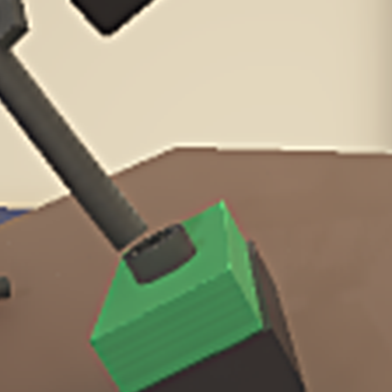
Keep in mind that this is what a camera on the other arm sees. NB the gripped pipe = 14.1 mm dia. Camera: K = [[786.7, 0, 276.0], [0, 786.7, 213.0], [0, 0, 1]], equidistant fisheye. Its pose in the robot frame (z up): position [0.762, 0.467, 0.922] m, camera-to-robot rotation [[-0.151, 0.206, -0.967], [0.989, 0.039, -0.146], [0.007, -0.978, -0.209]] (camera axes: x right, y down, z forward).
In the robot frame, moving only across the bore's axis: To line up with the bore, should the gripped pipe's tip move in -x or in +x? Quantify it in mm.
Hard to tell from this view: probably between 13 mm -x and 0 mm. I'd look again from closer, or from another side.
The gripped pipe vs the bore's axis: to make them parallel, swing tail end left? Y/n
No
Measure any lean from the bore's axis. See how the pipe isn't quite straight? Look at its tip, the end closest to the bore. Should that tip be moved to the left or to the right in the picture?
Left
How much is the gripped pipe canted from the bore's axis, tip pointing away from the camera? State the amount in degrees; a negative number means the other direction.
-5
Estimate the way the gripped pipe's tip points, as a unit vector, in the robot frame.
[-0.09, 0.60, -0.79]
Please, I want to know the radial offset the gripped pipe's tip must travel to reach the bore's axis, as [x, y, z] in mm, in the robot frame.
[-7.1, 2.5, 2.1]
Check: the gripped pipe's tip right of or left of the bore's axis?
Left
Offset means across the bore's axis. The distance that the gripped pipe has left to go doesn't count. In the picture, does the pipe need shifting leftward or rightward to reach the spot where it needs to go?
It needs shifting rightward.
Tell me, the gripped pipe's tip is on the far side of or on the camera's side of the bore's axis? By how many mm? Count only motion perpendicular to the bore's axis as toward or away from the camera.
Unclear from this view: probably between 26 mm to the camera's side and 2 mm to the far side. I'd look again from closer, or from another side.
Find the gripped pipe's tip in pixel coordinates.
[133, 239]
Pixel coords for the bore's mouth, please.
[152, 240]
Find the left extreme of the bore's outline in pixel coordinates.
[133, 251]
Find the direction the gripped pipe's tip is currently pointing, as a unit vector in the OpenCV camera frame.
[0.60, 0.78, 0.16]
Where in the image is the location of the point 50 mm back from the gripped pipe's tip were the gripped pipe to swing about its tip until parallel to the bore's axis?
[63, 112]
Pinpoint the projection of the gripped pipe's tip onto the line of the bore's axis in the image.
[146, 229]
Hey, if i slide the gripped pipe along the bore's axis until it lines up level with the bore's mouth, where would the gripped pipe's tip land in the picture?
[139, 251]
